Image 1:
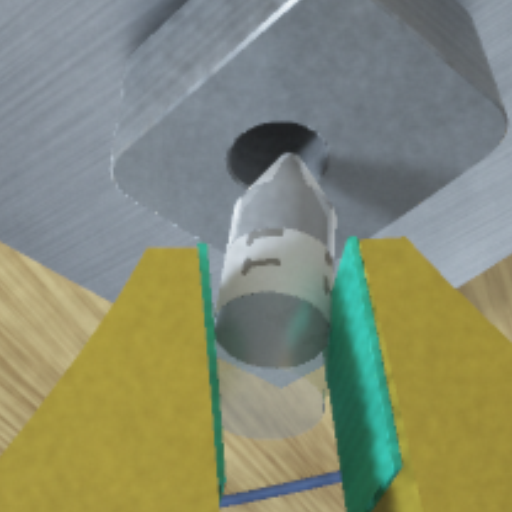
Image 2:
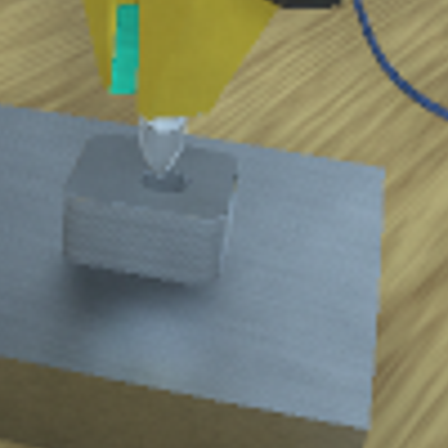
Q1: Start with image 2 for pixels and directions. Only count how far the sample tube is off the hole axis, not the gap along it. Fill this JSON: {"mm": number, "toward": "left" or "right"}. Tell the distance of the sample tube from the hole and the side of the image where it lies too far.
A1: {"mm": 1.7, "toward": "left"}
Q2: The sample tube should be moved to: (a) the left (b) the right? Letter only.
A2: b
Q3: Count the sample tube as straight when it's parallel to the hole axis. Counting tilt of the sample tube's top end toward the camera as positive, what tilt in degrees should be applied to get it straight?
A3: -9°
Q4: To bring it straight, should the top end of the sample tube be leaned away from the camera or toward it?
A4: Lean it 9 degrees away from the camera.
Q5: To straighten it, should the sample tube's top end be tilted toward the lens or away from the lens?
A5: Away from the lens, 9 degrees.
